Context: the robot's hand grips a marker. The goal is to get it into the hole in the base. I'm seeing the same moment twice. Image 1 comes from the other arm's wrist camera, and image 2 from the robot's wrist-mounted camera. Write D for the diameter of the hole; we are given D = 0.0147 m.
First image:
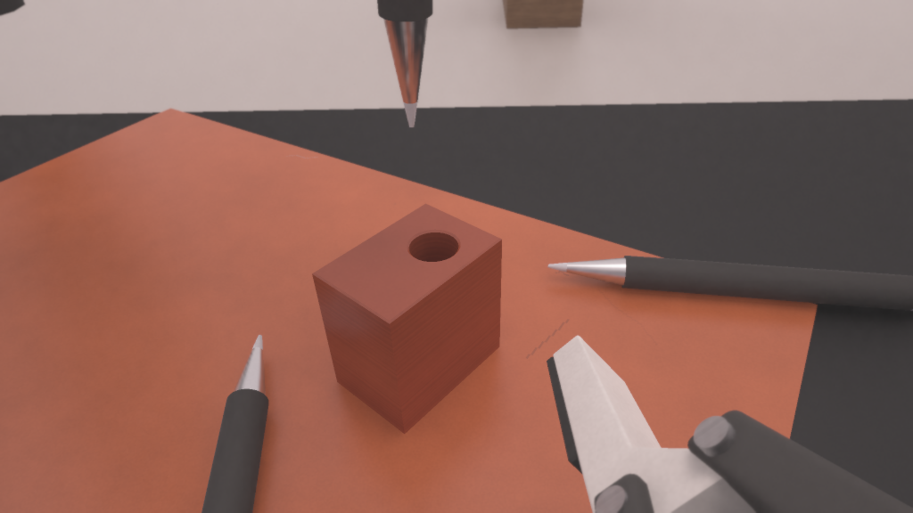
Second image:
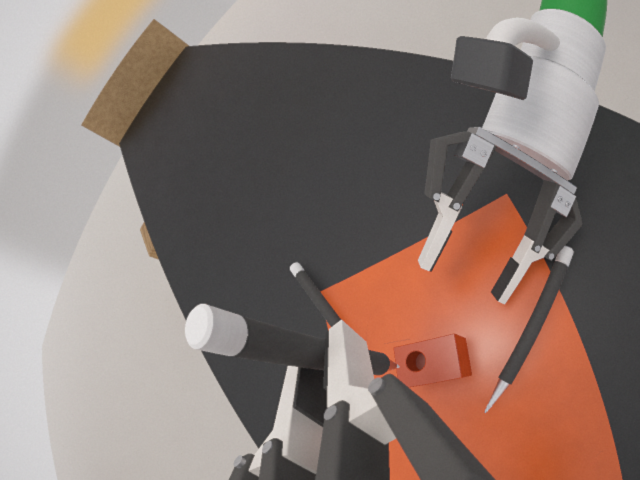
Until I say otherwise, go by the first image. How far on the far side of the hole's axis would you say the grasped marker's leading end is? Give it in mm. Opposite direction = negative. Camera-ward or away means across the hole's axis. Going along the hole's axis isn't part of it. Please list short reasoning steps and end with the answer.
The first image: leading end at (411, 126), hole at (433, 245)
The second image: leading end at (398, 366), hole at (415, 361)
Let g be the gap along the axis, d the offset away from the first image's camera, and s the offset to the right in the first image
s ≈ -3.6 mm
In the first image it looks 31.1 mm out along the axis: 0.8 g + 0.6 d + 0.01 s = 31.1
In the second image it looks 3.7 mm across the axis (down is positive): 0.86 d - 0.52 s = 3.7
Solving: g = 37.3 mm, d = 2.1 mm
Answer: 2.1
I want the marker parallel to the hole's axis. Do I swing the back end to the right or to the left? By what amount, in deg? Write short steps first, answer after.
Leading end at (411, 126)
20 mm back along its center line: (407, 49)
If it were straight, that would be at (405, 48)
The difference has a component of 2.2 px to the right
At about 4.21 px/mm, that's 2.2 / 4.21 = 0.5 mm
Its back end leans asin(0.5 / 20) = 1° that way, so its leading end points to the left
Answer: left, 1°
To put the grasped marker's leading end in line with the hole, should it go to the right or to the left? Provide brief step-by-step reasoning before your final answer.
Leading end at (411, 126), hole at (433, 245)
Gap along the axis ≈ 37.3 mm
Pushed straight in, it lands at (421, 241)
Its miss has a component of 12.2 px to the left
Scale that way ≈ 3.38 px/mm
Offset = 12.2 / 3.38 = 3.6 mm
Answer: right
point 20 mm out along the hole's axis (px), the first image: (429, 186)
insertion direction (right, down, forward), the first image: [0.03, 0.79, 0.61]
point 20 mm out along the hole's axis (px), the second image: (405, 360)
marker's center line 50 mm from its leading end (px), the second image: (360, 361)
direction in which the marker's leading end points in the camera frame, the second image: [0.56, 0.38, 0.74]
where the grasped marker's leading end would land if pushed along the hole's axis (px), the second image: (417, 366)
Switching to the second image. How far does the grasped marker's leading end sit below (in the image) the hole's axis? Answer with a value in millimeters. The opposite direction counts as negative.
3.7
